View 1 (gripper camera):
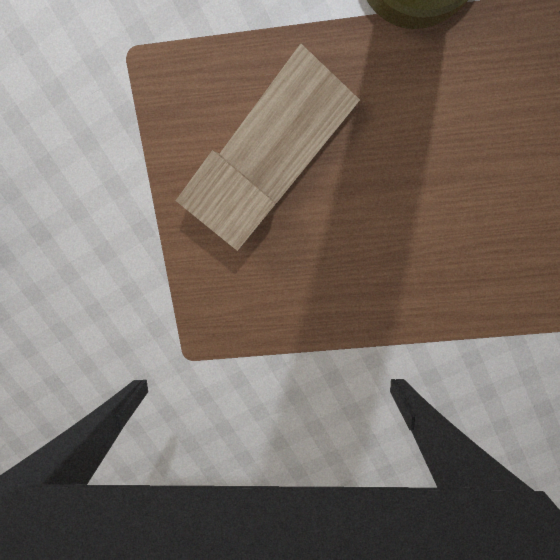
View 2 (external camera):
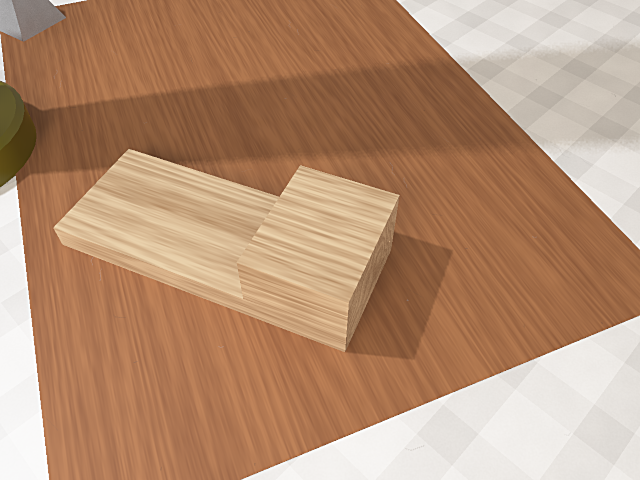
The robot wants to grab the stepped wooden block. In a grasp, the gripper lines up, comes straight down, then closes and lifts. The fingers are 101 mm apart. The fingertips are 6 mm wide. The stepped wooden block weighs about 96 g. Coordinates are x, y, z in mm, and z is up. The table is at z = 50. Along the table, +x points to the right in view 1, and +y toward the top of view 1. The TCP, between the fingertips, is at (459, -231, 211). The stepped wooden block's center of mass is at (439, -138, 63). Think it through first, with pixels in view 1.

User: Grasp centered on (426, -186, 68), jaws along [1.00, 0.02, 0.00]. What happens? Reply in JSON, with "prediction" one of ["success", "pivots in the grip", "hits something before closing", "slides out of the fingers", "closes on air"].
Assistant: Open fingertips: (175, 235) and (301, 233)
Their height above the table: 18 mm
Way in: clear.
The fingers overlap it by 19 mm from their tips.
They meet a corner or a slope.
That's too steep for friction to hold.
Answer: {"prediction": "slides out of the fingers"}
